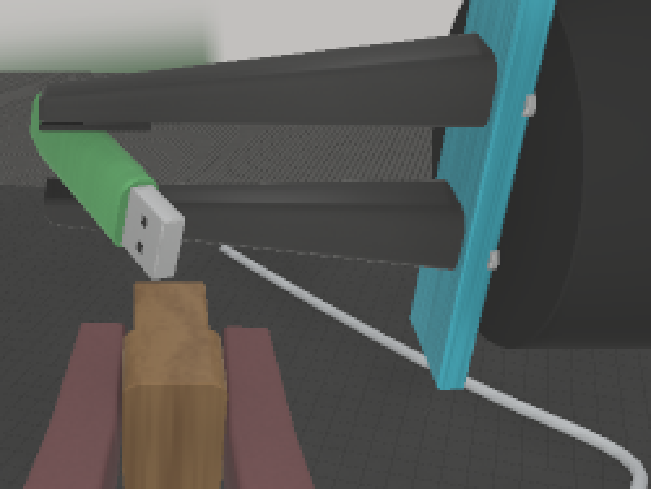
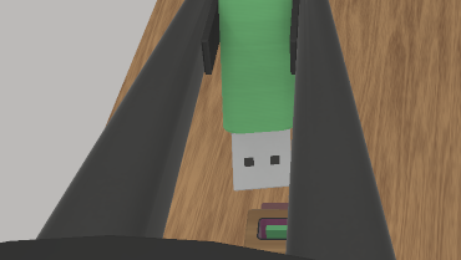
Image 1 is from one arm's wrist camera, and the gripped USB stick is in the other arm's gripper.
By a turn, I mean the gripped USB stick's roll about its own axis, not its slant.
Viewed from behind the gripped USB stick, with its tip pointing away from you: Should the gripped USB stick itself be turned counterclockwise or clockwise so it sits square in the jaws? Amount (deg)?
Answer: clockwise, 9°
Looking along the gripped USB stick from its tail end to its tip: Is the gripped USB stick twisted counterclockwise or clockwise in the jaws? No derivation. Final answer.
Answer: counterclockwise
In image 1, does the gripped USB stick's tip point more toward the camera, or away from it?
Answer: toward
